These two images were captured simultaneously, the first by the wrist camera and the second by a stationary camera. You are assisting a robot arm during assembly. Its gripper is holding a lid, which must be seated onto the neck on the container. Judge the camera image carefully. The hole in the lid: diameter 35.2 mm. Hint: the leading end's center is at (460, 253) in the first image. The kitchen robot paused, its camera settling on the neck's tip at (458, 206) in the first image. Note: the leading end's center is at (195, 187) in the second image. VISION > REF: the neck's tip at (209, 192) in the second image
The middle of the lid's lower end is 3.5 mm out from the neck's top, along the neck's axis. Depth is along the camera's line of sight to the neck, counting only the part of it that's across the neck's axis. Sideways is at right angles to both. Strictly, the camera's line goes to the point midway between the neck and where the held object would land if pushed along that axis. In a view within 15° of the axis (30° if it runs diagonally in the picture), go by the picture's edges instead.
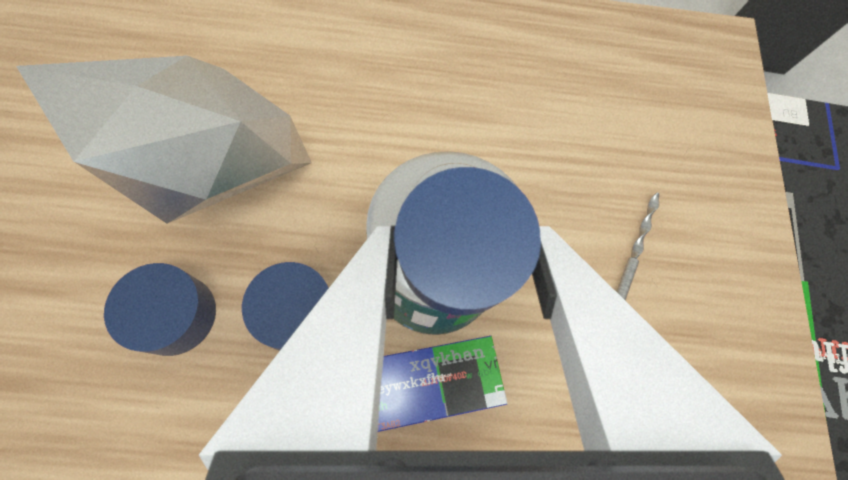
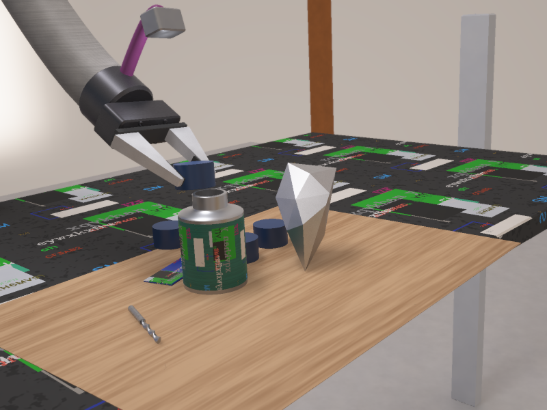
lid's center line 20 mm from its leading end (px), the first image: (466, 238)
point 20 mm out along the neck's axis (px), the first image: (468, 180)
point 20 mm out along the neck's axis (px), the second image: (208, 172)
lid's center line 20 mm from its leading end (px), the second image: (193, 166)
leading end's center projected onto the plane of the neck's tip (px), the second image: (195, 190)
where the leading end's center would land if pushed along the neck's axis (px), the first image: (459, 256)

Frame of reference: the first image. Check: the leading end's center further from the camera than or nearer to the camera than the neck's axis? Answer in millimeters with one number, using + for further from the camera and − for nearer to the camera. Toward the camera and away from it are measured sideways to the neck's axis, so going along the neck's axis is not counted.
-16.1

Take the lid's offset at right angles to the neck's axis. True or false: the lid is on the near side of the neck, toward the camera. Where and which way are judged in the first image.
True

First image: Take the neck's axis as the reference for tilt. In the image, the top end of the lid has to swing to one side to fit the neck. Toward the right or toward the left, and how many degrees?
Toward the right, 2°

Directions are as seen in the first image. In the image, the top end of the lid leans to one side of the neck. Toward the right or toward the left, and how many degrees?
Toward the left, 2°

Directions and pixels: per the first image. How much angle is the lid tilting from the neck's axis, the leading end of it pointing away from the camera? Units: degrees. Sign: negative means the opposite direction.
7

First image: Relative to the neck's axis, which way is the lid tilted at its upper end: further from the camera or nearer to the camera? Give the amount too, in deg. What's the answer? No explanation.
nearer, 7°
